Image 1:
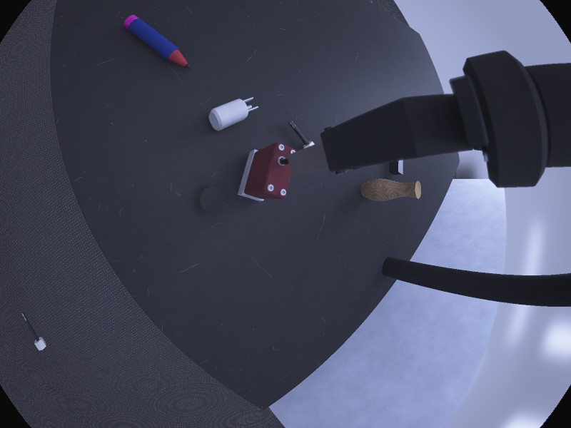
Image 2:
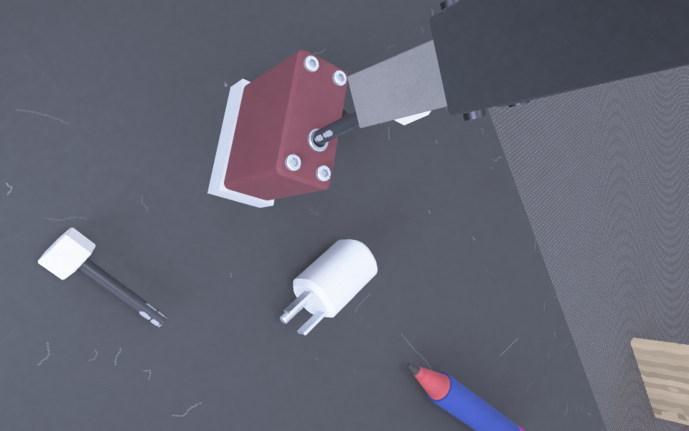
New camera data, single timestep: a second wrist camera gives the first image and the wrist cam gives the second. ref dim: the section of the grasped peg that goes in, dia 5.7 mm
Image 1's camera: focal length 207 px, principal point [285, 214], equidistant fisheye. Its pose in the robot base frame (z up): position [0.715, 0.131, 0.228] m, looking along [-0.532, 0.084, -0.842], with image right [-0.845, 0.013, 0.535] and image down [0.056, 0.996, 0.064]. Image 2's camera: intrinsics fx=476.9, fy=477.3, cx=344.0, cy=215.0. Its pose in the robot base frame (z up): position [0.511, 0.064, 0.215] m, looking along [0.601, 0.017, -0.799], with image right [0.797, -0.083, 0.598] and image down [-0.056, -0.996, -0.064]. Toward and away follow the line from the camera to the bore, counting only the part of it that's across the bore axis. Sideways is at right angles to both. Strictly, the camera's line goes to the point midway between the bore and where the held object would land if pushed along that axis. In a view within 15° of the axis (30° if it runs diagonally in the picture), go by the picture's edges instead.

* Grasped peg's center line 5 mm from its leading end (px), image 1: [285, 161]
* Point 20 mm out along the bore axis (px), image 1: [294, 157]
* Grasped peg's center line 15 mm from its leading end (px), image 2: [344, 124]
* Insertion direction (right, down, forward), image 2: [-0.60, 0.06, 0.80]
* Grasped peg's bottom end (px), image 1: [282, 161]
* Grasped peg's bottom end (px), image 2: [319, 137]
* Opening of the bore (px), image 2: [319, 139]
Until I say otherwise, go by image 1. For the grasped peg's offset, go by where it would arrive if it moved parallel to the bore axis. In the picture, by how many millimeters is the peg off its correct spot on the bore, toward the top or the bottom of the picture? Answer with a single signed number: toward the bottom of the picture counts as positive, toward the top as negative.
+0.8 mm
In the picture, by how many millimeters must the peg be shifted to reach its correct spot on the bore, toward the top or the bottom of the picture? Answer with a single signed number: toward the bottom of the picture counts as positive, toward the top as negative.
-0.8 mm
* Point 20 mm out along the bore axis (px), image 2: [351, 128]
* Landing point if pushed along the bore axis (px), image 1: [282, 161]
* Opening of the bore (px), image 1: [282, 160]
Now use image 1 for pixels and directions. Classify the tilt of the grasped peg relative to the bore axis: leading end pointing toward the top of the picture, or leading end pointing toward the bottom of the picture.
Up
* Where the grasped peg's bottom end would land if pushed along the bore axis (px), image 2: [318, 137]
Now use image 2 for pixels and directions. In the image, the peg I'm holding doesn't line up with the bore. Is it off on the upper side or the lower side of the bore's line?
upper
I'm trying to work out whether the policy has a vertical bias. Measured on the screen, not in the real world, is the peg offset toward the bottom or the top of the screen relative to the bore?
Top
